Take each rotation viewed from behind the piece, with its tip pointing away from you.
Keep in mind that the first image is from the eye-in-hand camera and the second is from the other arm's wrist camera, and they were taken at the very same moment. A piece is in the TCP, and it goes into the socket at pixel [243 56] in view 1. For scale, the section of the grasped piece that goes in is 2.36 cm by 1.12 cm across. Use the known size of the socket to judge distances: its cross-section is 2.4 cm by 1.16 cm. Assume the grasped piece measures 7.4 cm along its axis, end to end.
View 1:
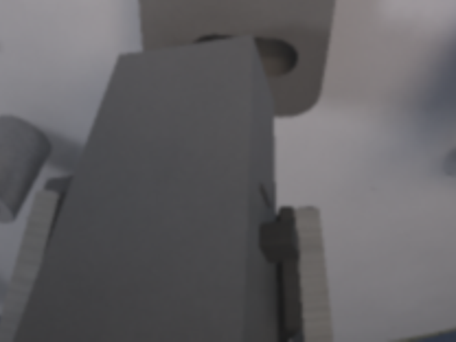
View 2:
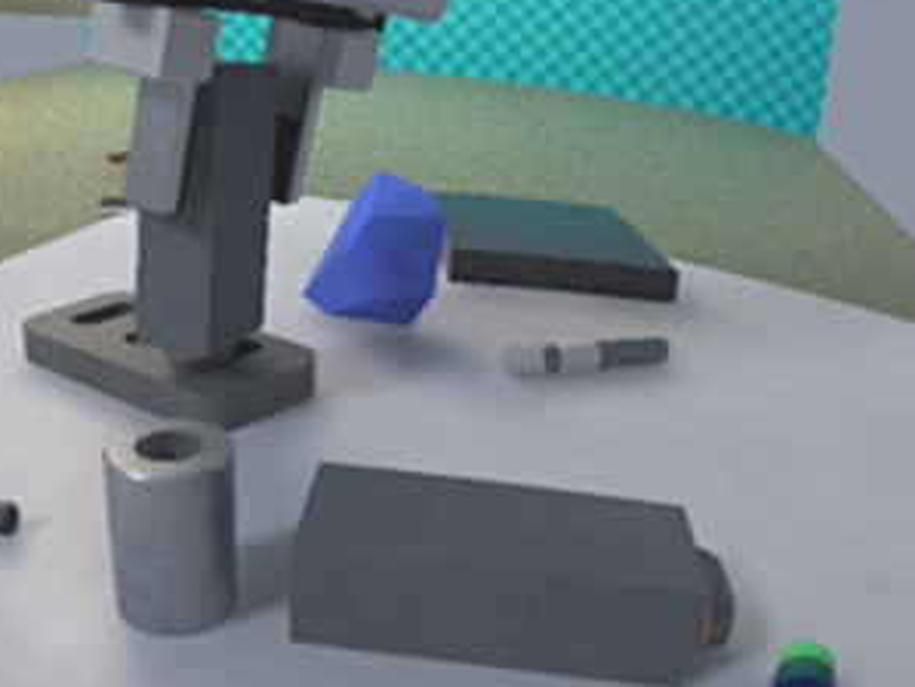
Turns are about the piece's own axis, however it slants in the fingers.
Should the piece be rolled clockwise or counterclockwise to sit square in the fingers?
clockwise

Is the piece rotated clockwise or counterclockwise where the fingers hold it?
counterclockwise
